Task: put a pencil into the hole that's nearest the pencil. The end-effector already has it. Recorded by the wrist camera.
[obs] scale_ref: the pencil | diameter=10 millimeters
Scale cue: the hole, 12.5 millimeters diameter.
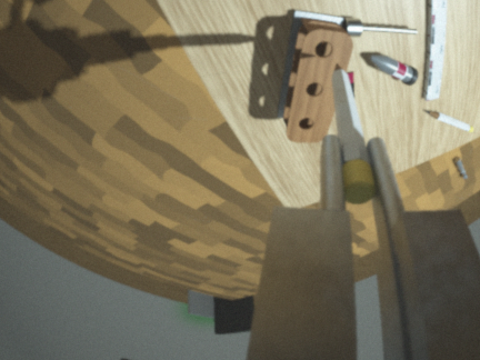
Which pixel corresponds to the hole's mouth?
(323, 49)
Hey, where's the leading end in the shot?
(337, 64)
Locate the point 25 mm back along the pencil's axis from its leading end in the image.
(339, 77)
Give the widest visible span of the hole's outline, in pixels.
17
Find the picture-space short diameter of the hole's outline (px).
15
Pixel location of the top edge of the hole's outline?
(324, 41)
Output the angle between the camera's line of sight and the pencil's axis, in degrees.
19
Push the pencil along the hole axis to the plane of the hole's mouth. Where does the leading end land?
(330, 54)
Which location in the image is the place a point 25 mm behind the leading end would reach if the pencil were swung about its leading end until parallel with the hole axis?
(348, 81)
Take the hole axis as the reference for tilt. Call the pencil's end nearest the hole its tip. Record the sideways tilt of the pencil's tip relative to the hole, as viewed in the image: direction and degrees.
Right, 13°
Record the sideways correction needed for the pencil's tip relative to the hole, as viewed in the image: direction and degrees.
Left, 13°
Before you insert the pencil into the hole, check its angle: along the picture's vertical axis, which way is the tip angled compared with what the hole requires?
Down
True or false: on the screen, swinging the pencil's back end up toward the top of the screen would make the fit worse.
True
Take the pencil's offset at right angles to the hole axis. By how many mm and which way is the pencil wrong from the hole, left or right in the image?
5.5 mm right
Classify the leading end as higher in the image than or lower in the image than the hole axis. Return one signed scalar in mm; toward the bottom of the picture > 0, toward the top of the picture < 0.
4.1
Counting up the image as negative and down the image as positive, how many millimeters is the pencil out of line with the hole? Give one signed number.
+4.1 mm
